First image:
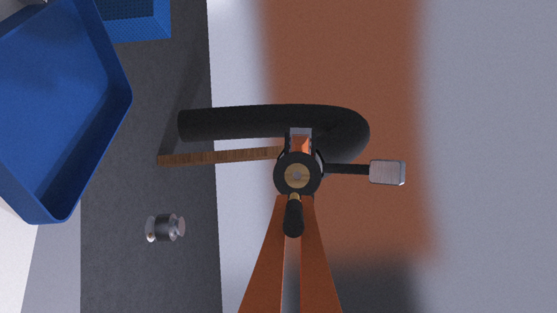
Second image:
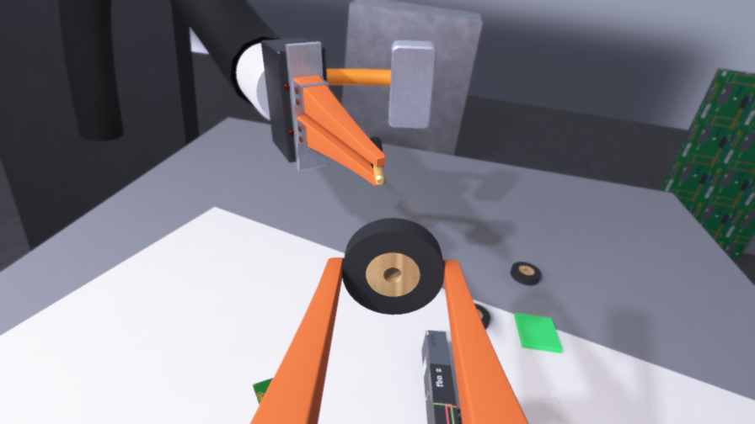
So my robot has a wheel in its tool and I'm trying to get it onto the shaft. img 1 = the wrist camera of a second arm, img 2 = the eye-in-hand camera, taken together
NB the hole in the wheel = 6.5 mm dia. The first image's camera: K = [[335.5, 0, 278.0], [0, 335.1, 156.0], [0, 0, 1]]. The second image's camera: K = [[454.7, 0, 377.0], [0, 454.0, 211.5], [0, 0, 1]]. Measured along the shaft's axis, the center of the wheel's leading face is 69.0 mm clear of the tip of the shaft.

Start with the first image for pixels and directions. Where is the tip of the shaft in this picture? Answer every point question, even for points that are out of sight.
[294, 196]
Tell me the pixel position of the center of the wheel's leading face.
[297, 175]
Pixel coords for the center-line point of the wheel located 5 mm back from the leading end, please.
[297, 175]
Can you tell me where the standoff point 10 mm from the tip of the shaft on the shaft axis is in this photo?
[294, 192]
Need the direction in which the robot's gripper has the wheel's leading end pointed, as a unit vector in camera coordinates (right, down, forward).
[-0.07, 0.00, -1.00]
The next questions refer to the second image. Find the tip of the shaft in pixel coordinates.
[380, 181]
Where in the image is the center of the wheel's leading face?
[393, 259]
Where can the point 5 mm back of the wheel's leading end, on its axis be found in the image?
[393, 267]
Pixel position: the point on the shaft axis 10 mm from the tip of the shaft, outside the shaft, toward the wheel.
[381, 190]
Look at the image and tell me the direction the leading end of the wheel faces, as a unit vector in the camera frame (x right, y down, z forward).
[0.04, -0.47, 0.88]
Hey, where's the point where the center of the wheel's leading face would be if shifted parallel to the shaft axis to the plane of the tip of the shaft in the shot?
[381, 178]
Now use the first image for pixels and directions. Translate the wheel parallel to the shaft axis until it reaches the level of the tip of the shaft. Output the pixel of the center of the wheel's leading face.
[297, 195]
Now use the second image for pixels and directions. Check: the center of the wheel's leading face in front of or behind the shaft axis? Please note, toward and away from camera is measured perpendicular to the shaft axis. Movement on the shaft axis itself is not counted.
In front
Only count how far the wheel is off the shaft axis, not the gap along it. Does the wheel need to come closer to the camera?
No.
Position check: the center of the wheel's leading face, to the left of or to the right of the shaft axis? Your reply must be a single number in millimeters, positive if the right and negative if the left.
1
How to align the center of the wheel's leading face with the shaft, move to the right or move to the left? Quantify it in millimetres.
Left, 1 mm
